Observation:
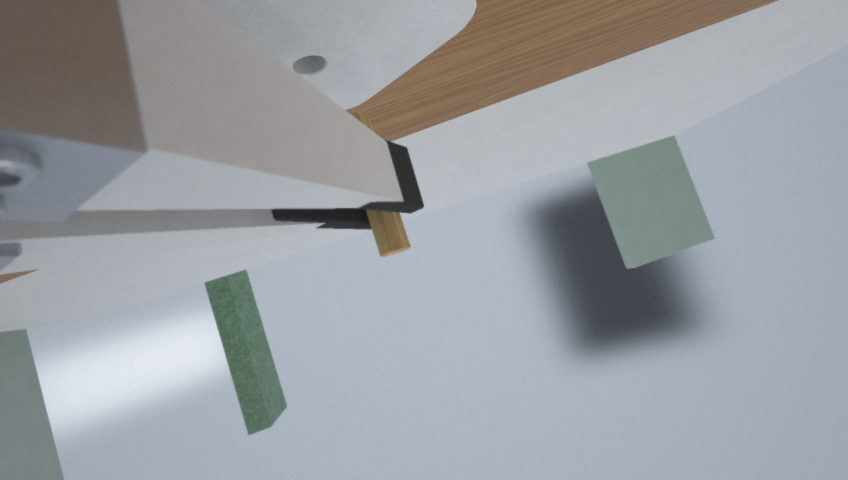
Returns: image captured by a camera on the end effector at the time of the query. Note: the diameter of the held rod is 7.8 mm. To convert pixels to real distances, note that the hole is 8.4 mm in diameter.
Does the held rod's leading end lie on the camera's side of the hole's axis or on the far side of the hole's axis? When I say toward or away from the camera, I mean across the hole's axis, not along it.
far side

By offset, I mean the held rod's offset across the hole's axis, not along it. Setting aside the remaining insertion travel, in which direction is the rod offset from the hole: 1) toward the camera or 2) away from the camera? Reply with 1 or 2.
2

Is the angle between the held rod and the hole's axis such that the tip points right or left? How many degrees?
1 deg right

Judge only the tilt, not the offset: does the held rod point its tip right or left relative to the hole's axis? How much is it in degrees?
1 deg right

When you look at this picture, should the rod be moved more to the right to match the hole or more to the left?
left

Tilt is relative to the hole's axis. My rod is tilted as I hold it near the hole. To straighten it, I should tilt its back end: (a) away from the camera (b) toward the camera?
a

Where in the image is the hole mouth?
(309, 66)

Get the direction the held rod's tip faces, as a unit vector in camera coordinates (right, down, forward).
[-0.31, -0.94, 0.12]

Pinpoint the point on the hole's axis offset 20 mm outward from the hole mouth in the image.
(333, 139)

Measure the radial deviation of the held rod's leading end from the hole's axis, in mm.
7
